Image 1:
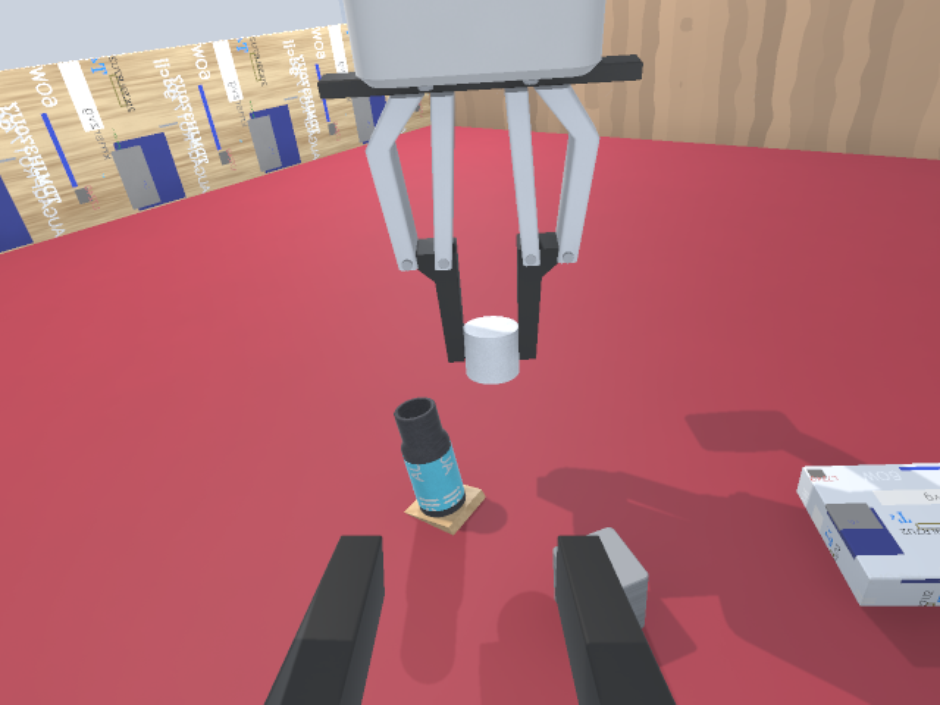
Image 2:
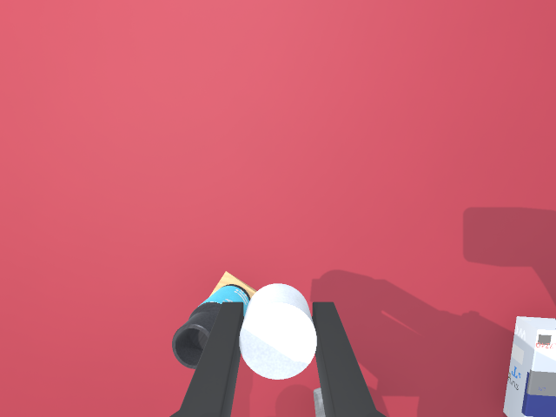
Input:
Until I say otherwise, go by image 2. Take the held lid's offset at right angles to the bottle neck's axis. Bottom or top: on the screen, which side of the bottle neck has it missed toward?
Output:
top

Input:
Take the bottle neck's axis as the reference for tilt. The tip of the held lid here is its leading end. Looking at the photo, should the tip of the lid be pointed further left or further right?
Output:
It should be pointed further right.

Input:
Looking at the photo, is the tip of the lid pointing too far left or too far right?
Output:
It's pointing too far left.

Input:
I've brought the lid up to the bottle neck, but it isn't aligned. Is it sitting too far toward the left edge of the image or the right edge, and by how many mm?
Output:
The right edge, 37.6 mm

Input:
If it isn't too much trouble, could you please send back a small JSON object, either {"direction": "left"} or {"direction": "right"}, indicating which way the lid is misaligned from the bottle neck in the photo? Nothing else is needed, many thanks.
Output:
{"direction": "right"}
